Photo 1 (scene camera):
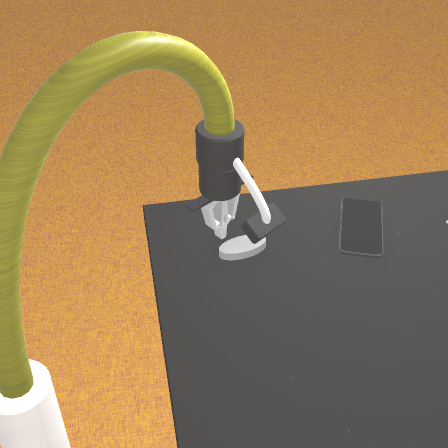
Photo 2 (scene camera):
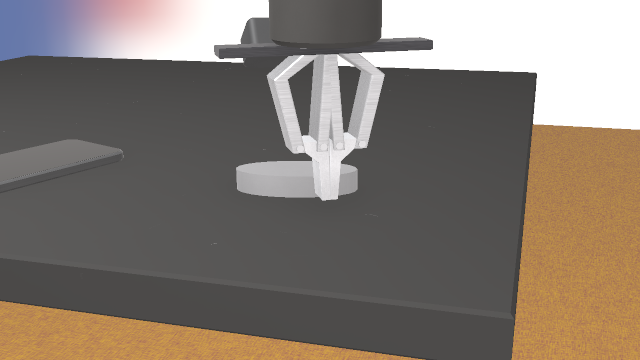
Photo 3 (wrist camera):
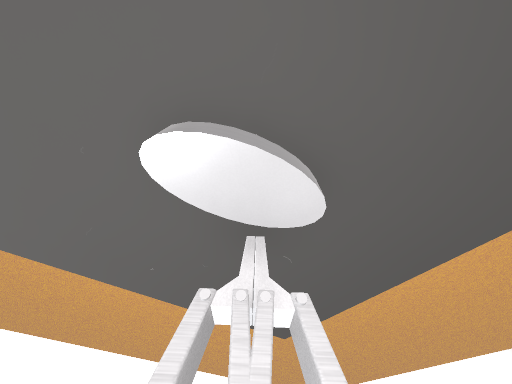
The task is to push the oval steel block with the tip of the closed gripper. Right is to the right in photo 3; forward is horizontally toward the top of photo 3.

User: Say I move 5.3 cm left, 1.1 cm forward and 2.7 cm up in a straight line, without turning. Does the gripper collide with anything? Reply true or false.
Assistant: false
